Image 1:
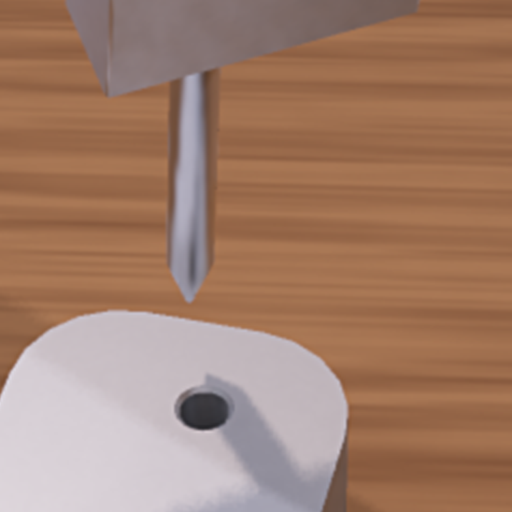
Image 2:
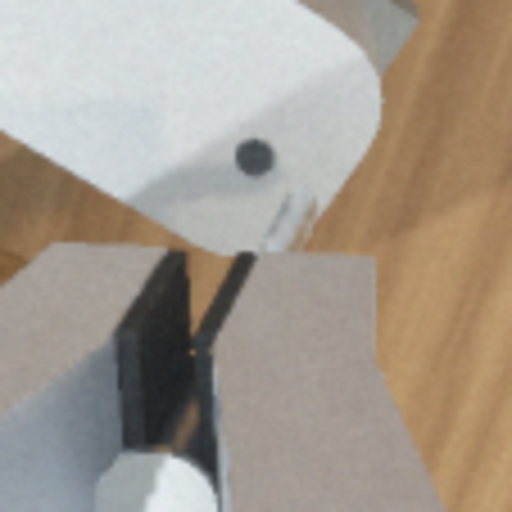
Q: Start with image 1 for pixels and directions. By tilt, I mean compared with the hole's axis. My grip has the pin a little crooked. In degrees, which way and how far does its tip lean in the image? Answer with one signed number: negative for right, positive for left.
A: 3°
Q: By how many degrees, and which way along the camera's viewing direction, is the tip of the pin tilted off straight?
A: 8° away from the camera
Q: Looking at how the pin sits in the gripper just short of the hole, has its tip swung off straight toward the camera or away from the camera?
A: Its tip has swung 8° away from the camera.
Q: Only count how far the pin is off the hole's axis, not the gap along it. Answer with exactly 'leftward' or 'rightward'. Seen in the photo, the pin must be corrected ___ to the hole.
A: rightward
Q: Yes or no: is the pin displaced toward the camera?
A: No
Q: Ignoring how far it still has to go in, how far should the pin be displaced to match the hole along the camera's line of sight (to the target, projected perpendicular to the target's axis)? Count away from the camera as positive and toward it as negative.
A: -5.9 mm
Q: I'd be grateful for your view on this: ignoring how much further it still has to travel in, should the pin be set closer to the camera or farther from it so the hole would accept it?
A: closer
